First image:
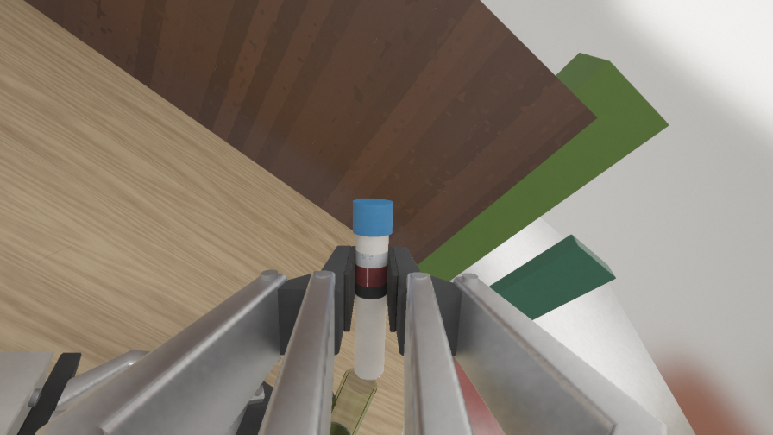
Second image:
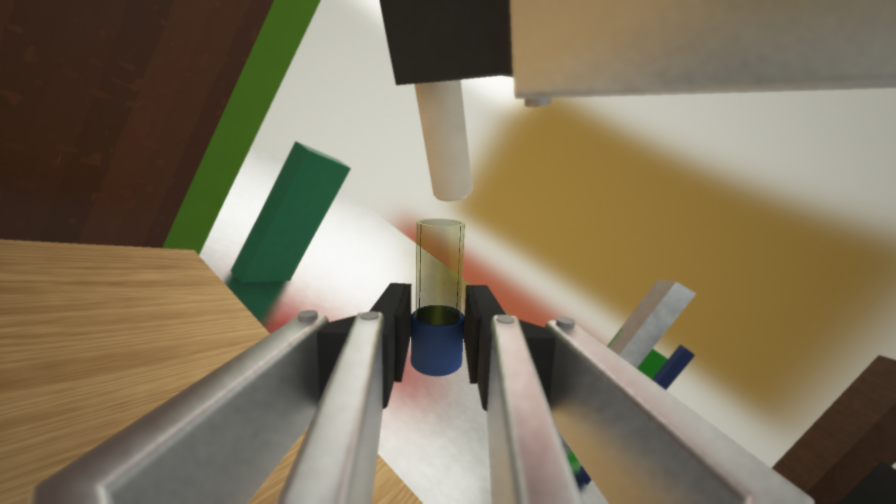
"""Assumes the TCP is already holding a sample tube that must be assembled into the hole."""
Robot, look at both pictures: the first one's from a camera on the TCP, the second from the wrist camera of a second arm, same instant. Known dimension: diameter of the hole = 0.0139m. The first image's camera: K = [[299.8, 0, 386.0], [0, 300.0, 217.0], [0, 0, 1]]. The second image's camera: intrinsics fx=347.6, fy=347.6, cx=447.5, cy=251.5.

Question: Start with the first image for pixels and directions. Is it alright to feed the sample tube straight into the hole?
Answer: No. Swing the sample tube's back end 20° right and 5° to the far side, pivoting on its tip. Shift the sample tube 1.4 mm left and 3.9 mm to the far side. Then push it straight in.
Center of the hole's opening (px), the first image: (360,381)
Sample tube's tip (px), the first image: (368,370)
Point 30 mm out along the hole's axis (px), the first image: (385,326)
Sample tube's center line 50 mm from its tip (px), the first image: (371,262)
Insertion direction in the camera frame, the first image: [-0.38, 0.91, 0.18]
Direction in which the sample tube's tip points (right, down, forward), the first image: [-0.03, 0.98, 0.20]
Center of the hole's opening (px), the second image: (440,222)
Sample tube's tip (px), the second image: (453,193)
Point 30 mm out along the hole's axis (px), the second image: (443,129)
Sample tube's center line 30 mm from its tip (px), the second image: (439,96)
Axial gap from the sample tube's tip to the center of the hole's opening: 9.9 mm
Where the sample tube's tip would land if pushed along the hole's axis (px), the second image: (452,223)
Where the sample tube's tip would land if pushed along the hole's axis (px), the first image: (360,388)
